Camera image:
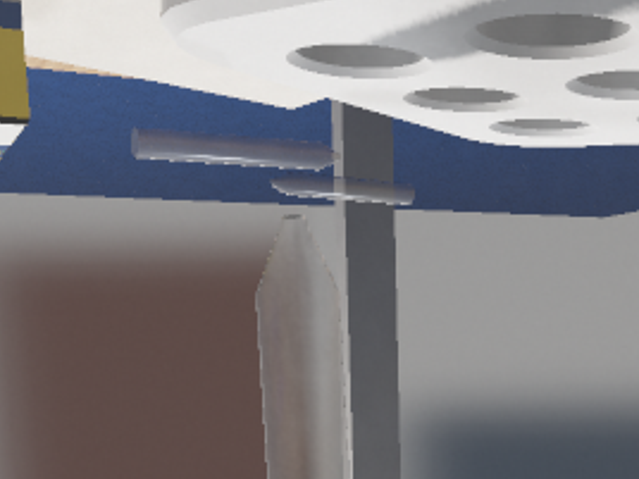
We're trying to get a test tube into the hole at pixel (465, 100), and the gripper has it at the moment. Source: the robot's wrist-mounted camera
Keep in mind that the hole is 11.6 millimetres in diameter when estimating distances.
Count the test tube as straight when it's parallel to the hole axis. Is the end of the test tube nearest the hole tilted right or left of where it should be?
left
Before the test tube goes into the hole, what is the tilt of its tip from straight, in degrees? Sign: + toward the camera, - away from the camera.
-7°
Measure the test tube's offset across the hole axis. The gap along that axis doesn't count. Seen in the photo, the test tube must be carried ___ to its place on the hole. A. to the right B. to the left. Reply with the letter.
A
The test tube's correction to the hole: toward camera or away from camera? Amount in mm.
Away from camera, 2.5 mm.
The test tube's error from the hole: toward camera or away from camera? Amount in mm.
Toward camera, 2.5 mm.
